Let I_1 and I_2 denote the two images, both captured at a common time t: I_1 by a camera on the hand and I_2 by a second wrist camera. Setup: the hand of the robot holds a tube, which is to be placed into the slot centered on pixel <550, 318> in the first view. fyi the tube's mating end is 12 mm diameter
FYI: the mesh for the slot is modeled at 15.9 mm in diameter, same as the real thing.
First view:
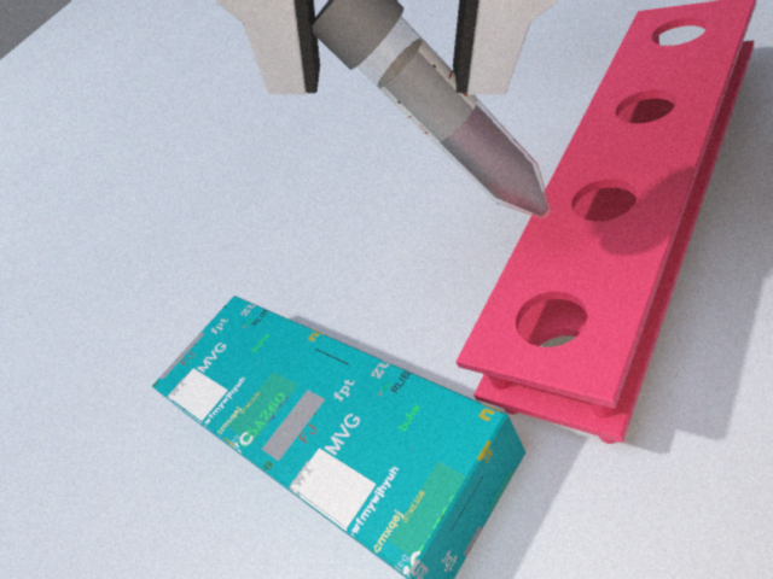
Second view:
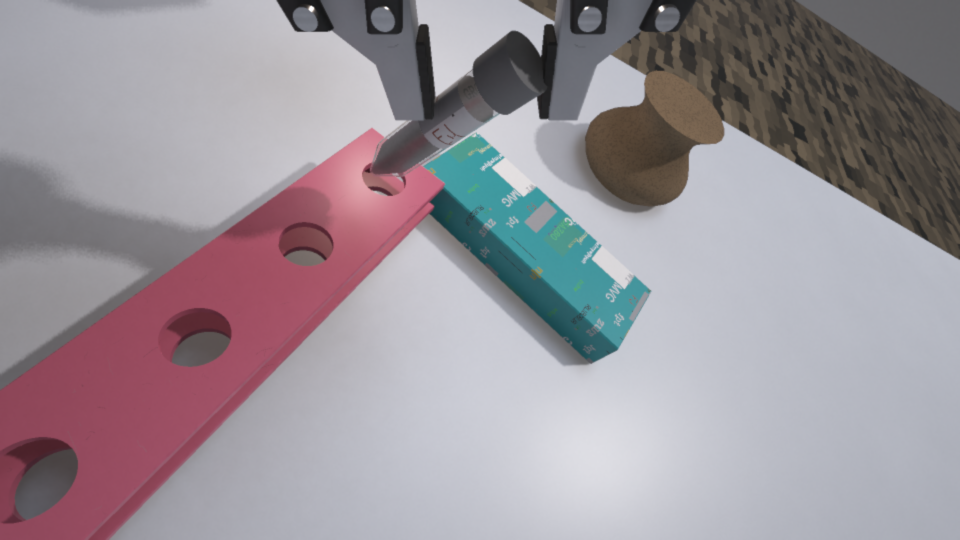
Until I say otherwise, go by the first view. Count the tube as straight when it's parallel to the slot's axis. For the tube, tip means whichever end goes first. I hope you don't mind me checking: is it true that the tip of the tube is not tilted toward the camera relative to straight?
No
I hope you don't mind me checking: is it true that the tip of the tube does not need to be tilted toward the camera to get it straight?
Yes
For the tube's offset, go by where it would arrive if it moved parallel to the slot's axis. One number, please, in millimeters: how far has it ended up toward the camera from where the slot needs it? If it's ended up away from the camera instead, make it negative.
-14.2 mm
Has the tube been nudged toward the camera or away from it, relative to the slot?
Away from it
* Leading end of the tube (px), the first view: (545, 213)
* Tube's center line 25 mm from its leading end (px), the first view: (471, 137)
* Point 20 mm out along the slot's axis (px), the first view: (532, 258)
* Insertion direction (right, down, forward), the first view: [0.38, 0.64, 0.67]
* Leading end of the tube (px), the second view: (374, 171)
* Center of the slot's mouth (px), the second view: (384, 178)
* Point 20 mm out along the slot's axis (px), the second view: (396, 139)
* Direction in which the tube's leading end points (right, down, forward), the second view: [-0.71, 0.24, 0.66]
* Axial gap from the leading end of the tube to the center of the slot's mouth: 18.1 mm
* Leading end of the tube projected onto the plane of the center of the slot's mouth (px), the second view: (364, 205)
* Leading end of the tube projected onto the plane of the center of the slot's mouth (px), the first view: (559, 268)
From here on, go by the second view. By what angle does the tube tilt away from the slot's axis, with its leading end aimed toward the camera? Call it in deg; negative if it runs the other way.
-5.5
